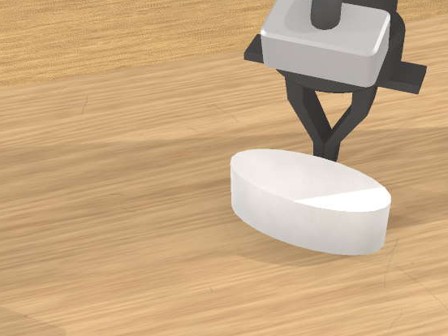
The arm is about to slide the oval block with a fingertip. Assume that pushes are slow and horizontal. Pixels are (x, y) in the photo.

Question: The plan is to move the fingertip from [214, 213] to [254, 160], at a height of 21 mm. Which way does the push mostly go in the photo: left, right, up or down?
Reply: up

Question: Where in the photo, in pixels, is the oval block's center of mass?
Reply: [307, 200]

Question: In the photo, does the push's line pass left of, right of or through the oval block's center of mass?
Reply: Left of it

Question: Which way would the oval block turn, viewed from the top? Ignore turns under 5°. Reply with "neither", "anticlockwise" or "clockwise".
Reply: clockwise
